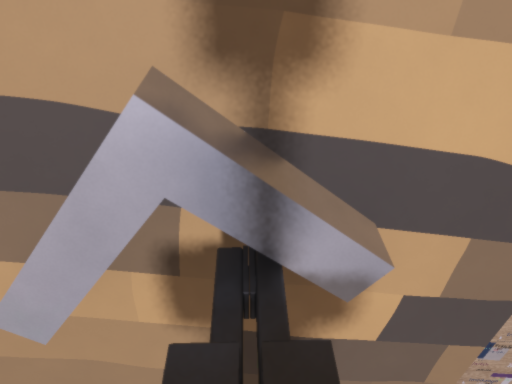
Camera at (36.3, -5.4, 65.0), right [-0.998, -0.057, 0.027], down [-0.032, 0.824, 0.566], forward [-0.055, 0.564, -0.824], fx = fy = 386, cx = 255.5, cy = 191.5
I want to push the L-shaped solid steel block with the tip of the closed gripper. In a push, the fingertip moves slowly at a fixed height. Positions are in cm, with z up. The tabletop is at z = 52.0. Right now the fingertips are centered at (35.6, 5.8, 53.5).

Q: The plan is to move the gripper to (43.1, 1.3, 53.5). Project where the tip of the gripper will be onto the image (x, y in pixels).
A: (29, 153)

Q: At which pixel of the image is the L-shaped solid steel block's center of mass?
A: (170, 219)

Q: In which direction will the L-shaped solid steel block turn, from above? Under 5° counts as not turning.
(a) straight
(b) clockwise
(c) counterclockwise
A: a
